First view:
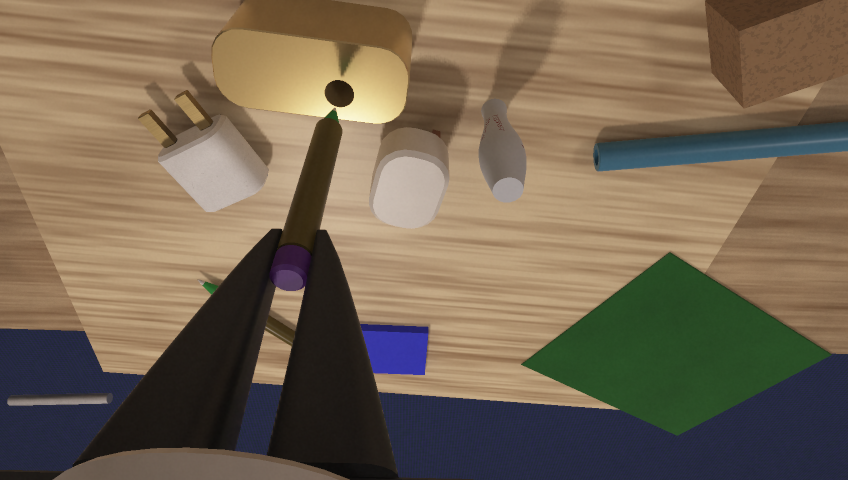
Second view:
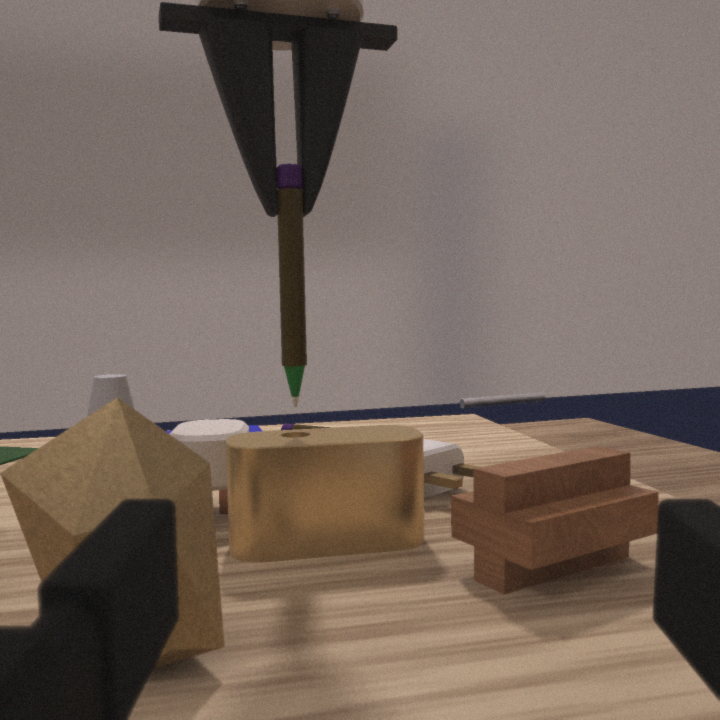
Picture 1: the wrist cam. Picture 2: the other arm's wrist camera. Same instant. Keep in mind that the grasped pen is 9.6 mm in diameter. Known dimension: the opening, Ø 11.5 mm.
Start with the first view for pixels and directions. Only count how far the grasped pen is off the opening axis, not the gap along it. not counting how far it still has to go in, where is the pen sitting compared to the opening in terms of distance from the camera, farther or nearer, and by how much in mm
farther, 0.8 mm
